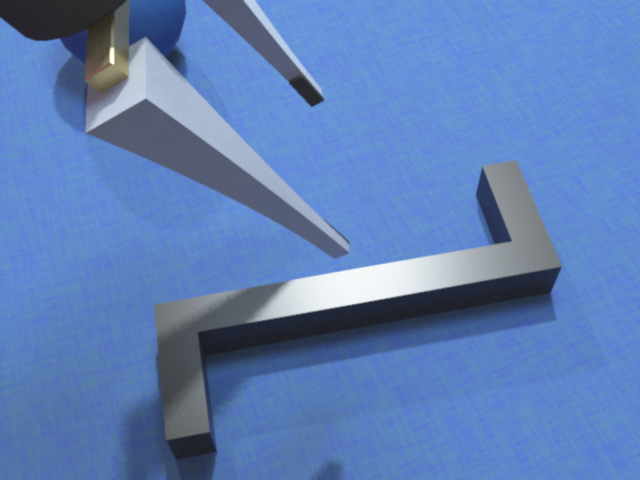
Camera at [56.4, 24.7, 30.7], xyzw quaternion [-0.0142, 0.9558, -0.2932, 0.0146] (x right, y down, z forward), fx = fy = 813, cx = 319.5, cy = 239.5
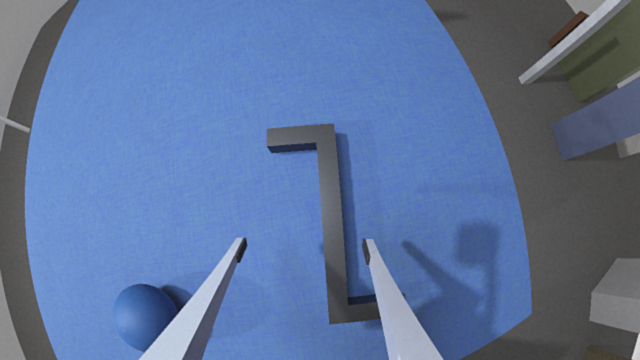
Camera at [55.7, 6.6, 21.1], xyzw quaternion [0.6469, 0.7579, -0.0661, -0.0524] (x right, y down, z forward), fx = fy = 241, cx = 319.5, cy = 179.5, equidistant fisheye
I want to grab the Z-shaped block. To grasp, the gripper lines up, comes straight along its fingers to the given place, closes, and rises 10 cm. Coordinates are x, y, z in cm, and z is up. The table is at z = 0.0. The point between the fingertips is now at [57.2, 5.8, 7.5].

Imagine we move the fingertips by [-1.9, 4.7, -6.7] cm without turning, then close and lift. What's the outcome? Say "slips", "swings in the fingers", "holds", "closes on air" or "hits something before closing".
hits something before closing
